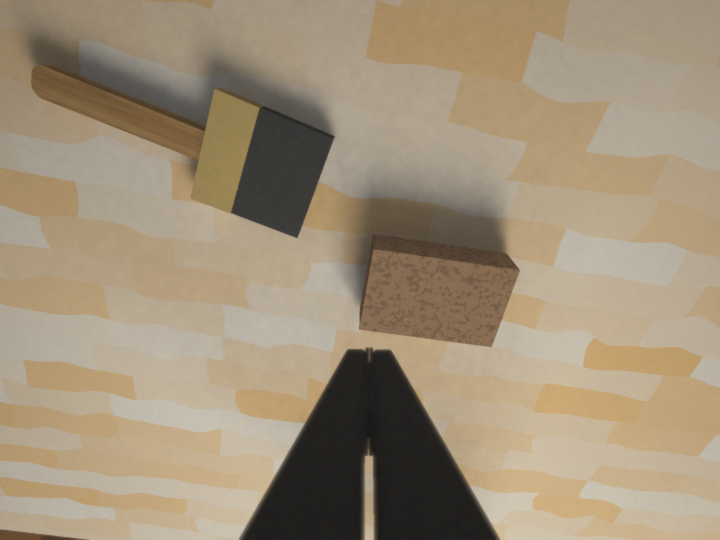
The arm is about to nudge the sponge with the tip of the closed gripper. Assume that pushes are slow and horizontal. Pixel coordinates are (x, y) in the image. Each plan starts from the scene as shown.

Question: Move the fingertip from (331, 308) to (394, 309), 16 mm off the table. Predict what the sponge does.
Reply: It slides, and turns counterclockwise by about 10° (seen from above).

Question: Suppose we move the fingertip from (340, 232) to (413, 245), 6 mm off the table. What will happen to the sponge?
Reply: It slides, and turns clockwise by about 20° (seen from above).

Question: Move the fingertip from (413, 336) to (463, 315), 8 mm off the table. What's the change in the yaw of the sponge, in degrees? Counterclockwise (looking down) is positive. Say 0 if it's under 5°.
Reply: 20
